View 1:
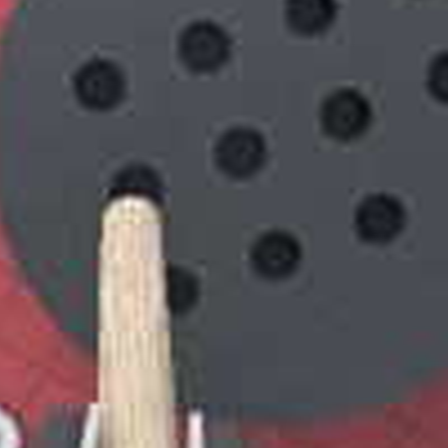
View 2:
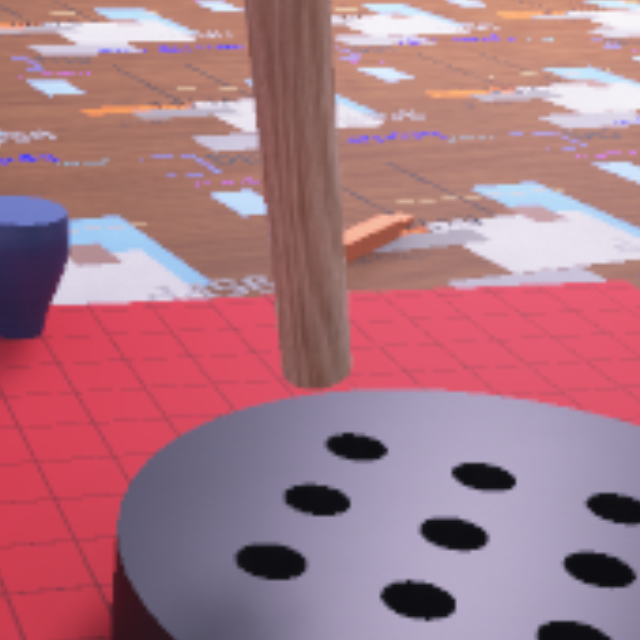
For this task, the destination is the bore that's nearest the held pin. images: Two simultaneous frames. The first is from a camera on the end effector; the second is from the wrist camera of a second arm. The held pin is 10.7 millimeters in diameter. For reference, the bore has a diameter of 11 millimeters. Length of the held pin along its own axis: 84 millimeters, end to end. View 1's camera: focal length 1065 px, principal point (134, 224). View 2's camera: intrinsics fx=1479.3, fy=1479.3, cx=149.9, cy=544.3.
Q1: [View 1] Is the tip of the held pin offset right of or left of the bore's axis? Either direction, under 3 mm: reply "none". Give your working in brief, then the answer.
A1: Tip at (131, 223), bore at (137, 189)
Gap along the axis ≈ 24.2 mm
Pushed straight in, it lands at (134, 209)
Its miss has a component of 2.6 px left
Scale that way ≈ 4.81 px/mm
Offset = 2.6 / 4.81 = 0.5 mm
=> none

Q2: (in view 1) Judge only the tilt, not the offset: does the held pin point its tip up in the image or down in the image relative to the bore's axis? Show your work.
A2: Tip at (131, 223)
50 mm back along its center line: (135, 380)
If it were straight, that would be at (121, 267)
The difference has a component of 117.9 px down in the image
At about 6.93 px/mm, that's 117.9 / 6.93 = 17.0 mm
Its rear end leans asin(17.0 / 50) = 20° that way, so its tip points up in the image
=> up

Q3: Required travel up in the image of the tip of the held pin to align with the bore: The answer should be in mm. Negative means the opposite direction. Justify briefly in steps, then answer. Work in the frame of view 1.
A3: Tip at (131, 223), bore at (137, 189)
Gap along the axis ≈ 24.2 mm
Pushed straight in, it lands at (134, 209)
Its miss has a component of 19.9 px down in the image
Scale that way ≈ 4.78 px/mm
Offset = 19.9 / 4.78 = 4.2 mm
=> 4.2

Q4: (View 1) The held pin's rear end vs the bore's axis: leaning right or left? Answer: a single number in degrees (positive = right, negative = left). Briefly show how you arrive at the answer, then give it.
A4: Tip at (131, 223)
50 mm back along its center line: (135, 380)
If it were straight, that would be at (121, 267)
The difference has a component of 13.7 px right
At about 7.06 px/mm, that's 13.7 / 7.06 = 1.9 mm
Its rear end leans asin(1.9 / 50) = 2° that way, so its tip points left
=> 2
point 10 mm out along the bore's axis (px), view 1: (135, 194)
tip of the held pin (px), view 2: (316, 367)
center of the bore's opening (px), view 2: (316, 499)
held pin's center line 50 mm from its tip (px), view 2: (292, 66)
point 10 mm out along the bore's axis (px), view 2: (324, 444)
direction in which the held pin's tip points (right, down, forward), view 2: [0.14, 0.69, 0.71]
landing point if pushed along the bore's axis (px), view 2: (298, 506)

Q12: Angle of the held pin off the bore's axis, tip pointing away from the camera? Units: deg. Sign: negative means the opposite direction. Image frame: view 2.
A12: 18

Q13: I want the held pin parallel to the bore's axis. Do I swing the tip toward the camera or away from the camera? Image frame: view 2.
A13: toward
